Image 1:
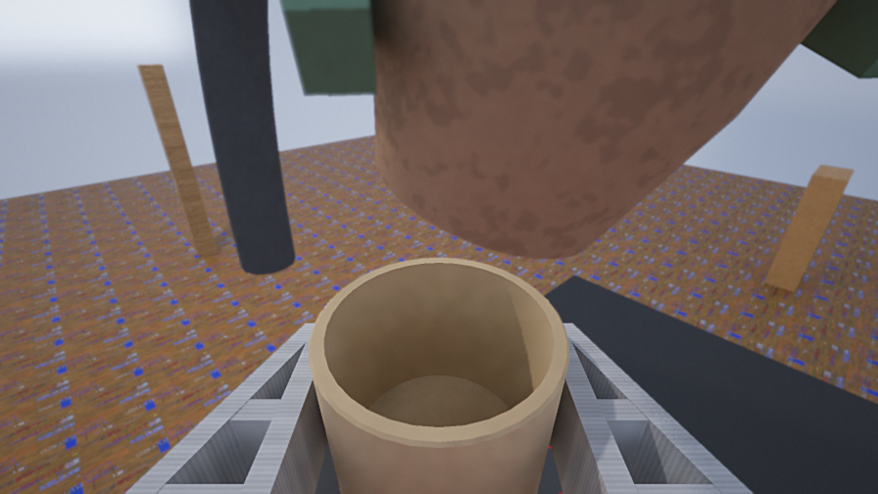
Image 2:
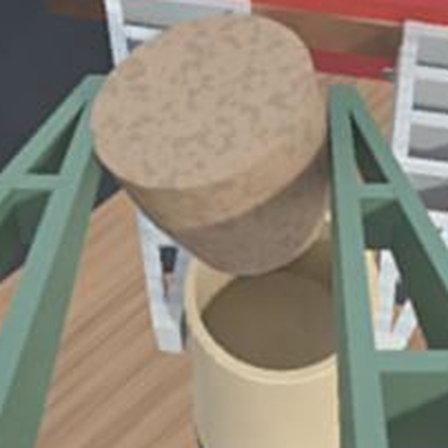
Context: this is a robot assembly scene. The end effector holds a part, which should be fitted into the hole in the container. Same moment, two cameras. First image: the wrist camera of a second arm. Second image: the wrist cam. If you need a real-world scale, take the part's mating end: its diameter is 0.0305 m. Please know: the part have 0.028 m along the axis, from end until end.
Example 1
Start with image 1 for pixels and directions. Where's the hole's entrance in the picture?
x=439, y=325
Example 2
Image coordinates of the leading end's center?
x=488, y=182
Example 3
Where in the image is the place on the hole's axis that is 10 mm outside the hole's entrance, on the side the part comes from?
x=439, y=265
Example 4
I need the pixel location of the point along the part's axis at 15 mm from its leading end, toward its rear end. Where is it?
x=554, y=27
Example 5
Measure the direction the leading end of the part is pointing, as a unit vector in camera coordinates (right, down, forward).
[-0.29, 0.76, 0.58]
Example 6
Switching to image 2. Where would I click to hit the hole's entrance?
x=282, y=285
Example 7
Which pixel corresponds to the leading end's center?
x=256, y=210
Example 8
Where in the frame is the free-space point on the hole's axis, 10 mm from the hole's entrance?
x=283, y=261
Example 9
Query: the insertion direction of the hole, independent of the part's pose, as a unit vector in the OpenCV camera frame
[-0.08, 0.57, 0.82]
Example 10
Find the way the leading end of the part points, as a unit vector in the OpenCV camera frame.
[0.20, 0.66, 0.73]
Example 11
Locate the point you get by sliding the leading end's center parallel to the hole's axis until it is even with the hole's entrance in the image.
x=256, y=269
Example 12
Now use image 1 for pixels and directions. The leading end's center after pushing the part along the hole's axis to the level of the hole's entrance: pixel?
x=477, y=338
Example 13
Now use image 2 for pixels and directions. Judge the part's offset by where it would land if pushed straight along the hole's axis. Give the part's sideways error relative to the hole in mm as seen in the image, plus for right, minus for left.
-5 mm
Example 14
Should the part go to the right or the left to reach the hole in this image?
The right
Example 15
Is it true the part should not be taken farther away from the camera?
Yes
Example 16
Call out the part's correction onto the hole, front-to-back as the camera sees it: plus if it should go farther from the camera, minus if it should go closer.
-3 mm
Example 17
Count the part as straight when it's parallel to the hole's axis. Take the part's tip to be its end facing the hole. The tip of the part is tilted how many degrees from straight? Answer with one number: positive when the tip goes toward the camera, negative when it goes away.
+8°
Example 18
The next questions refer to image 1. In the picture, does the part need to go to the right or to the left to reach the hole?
It needs to go to the left.
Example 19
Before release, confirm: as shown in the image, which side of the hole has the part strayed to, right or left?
Right
